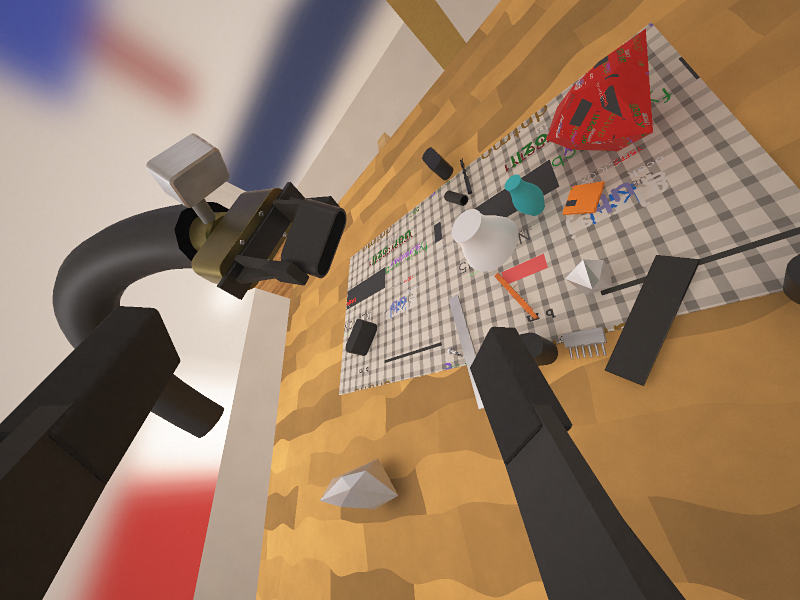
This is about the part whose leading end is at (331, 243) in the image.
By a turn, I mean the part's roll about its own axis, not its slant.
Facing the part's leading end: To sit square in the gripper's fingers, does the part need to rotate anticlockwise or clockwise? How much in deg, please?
17° clockwise

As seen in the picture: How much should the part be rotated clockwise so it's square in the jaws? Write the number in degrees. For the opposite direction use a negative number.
17

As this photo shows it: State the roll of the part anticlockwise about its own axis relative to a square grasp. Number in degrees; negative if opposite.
17
